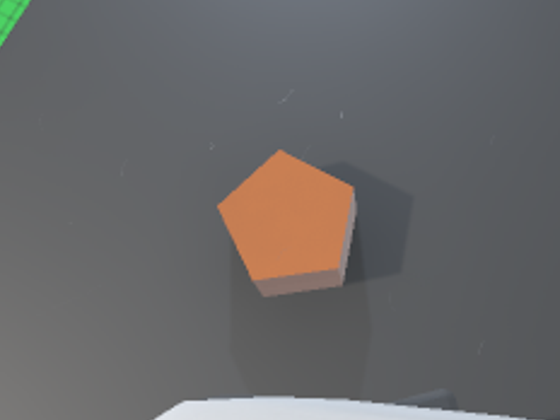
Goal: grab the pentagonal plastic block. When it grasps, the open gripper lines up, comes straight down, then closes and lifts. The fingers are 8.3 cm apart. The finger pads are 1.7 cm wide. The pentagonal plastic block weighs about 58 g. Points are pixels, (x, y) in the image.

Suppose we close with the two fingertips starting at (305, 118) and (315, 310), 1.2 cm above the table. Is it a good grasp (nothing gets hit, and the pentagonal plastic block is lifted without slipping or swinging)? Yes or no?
Yes
